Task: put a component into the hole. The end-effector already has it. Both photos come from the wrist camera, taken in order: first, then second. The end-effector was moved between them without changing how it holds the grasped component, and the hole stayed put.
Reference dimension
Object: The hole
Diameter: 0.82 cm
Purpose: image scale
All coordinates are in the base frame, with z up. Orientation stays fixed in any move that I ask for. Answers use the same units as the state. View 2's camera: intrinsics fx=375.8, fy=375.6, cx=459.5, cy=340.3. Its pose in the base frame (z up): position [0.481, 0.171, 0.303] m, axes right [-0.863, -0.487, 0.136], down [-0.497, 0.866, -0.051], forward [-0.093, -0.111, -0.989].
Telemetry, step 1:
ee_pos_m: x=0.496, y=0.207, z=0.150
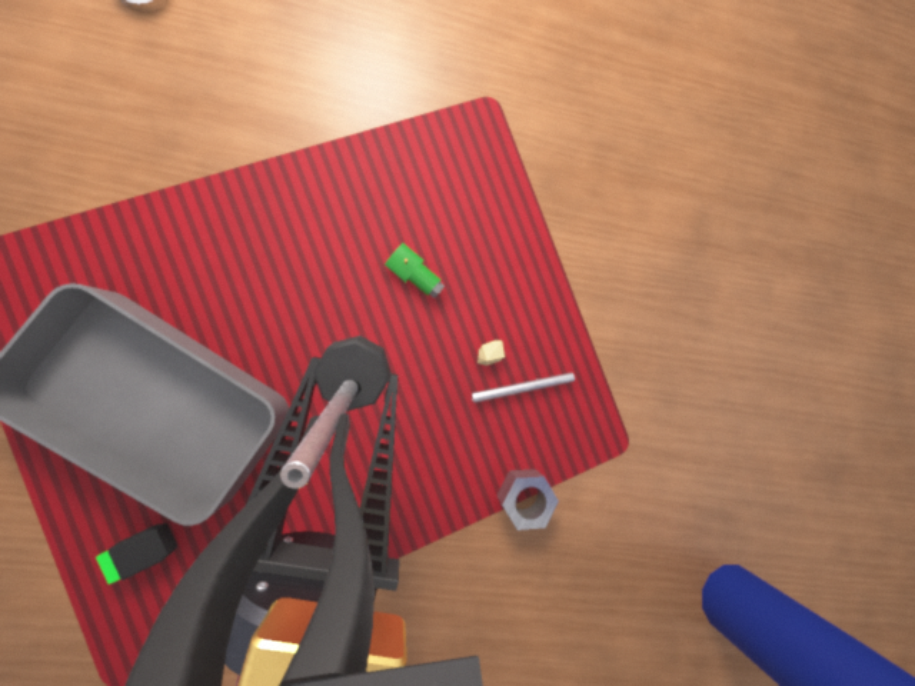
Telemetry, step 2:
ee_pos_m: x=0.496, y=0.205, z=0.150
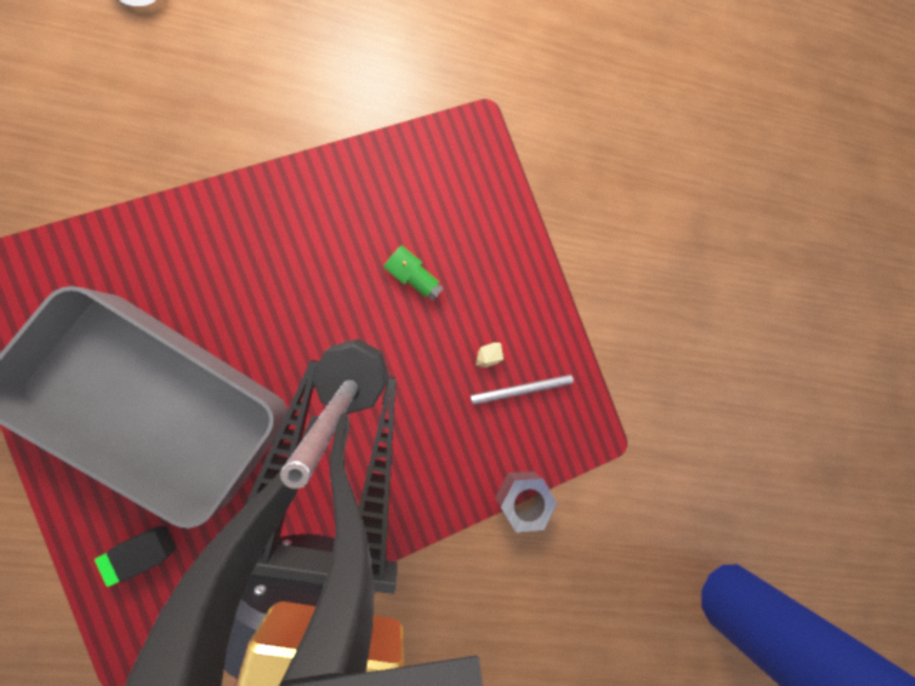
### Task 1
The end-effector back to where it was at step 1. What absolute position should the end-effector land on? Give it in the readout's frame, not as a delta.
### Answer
x=0.496, y=0.207, z=0.150
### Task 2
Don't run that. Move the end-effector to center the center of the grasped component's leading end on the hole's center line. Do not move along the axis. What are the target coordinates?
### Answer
x=0.495, y=0.208, z=0.149
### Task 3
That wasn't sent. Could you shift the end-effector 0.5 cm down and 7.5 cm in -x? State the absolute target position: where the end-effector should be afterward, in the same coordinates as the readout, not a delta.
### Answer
x=0.421, y=0.205, z=0.145
